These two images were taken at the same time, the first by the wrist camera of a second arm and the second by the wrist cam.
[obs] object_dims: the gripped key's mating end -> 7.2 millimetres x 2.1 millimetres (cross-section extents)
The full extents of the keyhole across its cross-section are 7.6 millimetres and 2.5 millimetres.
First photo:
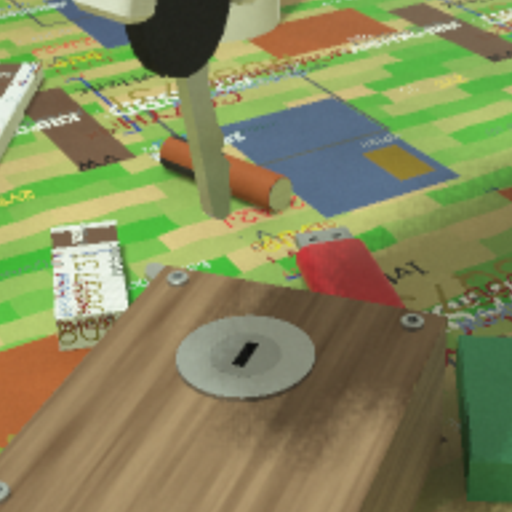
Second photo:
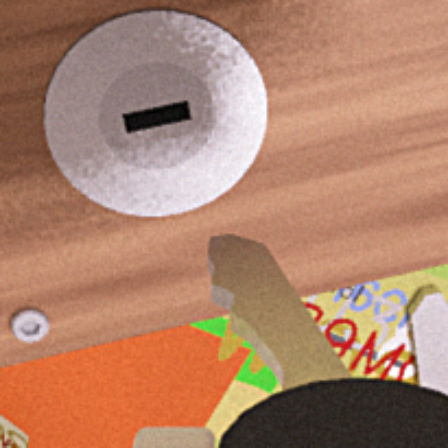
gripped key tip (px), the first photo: (221, 215)
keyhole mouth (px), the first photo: (245, 354)
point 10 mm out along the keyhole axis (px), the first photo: (243, 308)
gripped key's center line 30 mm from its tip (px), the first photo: (191, 54)
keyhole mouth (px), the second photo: (157, 116)
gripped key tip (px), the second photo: (220, 244)
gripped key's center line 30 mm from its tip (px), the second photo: (322, 410)
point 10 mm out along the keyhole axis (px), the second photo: (166, 153)
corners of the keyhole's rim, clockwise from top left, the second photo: (121, 114), (187, 99), (192, 119), (126, 133)
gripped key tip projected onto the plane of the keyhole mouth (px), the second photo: (184, 124)
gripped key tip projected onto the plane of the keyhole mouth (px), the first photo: (230, 361)

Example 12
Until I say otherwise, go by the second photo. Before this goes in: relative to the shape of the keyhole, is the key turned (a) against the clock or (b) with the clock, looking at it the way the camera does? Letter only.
b

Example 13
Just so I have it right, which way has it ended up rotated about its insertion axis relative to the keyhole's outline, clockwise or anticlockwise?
Clockwise

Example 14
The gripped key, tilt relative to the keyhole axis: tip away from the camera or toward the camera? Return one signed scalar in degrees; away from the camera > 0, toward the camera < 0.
-3.3

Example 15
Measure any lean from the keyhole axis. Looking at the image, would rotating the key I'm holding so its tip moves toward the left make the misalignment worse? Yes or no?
Yes

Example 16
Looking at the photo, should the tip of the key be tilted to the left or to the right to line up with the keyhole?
To the right.

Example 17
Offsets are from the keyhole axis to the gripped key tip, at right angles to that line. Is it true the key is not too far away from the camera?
No

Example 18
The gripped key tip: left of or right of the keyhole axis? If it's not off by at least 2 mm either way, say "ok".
right

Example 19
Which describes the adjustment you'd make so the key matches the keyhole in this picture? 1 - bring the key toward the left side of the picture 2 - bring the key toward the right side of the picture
1
